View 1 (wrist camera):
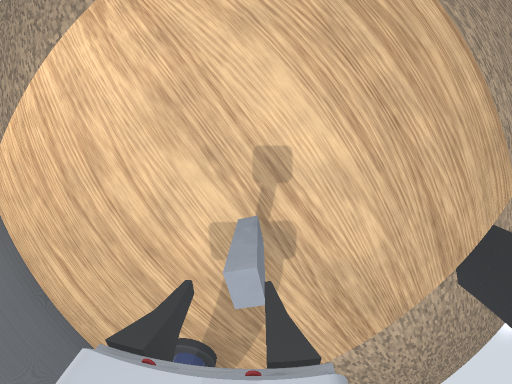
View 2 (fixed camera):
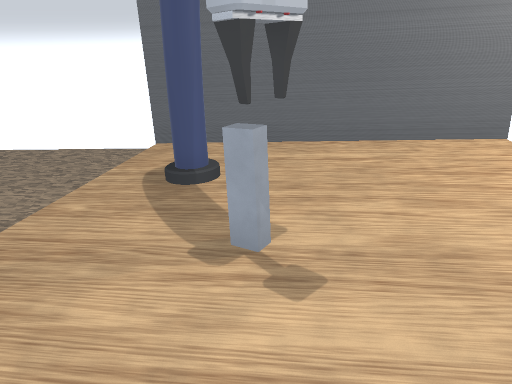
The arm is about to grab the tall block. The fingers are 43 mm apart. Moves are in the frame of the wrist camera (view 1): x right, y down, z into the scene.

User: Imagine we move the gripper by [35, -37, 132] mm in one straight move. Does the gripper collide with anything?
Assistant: Yes.

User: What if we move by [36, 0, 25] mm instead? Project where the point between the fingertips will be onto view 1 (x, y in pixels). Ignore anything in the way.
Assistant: [284, 273]

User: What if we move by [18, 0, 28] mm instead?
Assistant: [258, 272]

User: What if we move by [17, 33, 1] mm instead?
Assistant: [256, 331]

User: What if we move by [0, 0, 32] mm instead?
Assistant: [233, 270]

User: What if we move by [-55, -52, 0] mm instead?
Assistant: [138, 199]

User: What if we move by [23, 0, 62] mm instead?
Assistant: [263, 258]

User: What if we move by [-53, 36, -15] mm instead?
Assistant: [145, 338]

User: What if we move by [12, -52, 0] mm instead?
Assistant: [248, 200]
